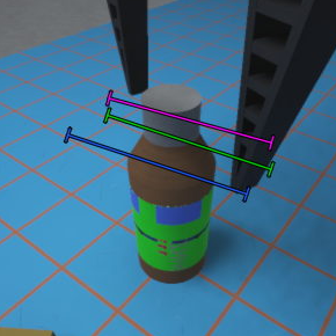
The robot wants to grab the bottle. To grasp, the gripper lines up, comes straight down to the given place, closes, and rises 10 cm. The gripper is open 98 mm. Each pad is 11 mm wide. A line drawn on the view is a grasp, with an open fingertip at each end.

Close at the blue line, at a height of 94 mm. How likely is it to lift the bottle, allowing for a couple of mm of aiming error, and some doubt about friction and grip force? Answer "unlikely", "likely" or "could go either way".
unlikely
